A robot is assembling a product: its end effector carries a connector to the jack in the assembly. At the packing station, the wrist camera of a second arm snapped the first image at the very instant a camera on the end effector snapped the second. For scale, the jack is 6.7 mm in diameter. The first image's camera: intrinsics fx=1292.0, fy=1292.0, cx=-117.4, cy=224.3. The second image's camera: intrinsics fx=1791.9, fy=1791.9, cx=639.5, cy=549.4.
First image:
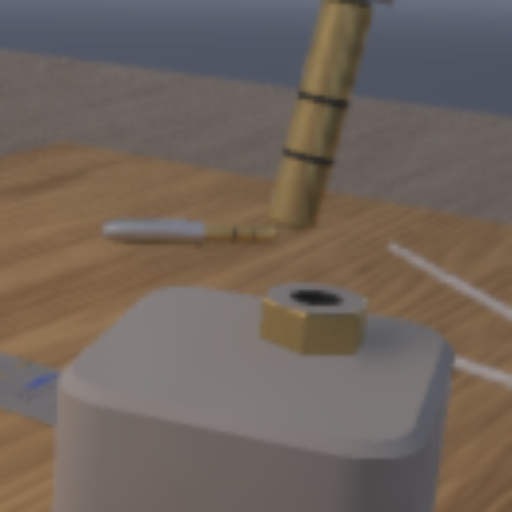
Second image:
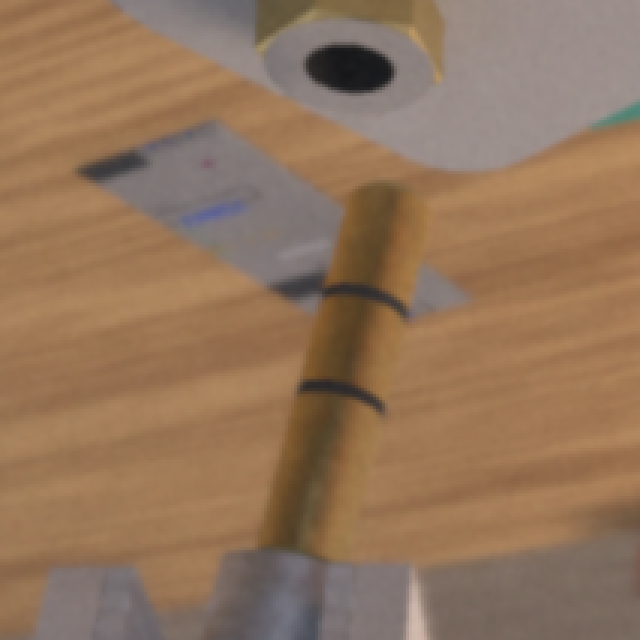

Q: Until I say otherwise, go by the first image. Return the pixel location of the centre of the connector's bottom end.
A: (289, 227)

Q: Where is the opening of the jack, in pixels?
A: (316, 298)

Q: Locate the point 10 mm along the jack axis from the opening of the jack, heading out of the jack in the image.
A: (323, 224)

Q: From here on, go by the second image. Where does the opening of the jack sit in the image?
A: (349, 68)

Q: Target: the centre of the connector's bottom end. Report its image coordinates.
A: (392, 196)

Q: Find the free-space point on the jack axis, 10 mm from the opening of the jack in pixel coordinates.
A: (344, 187)

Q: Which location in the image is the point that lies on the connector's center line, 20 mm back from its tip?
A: (330, 442)

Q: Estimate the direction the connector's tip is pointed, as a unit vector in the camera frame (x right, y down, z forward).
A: [0.18, -0.93, 0.31]

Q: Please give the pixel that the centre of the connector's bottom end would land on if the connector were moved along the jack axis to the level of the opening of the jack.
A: (396, 87)

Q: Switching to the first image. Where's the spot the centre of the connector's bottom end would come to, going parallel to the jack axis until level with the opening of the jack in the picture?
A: (283, 294)

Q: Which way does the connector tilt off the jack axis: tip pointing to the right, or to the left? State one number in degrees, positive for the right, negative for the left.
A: -8.6

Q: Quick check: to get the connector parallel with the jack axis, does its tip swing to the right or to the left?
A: Right

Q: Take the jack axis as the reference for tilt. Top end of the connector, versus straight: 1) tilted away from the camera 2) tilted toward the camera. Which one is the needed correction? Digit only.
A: 2

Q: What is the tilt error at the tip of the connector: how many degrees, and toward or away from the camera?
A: 6.7° toward the camera
